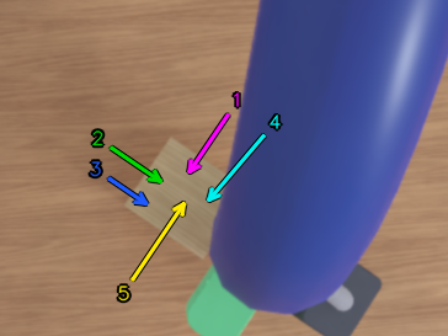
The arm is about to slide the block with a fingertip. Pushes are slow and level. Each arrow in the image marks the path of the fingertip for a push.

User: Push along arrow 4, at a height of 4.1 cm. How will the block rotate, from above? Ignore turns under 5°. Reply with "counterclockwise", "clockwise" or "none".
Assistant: clockwise
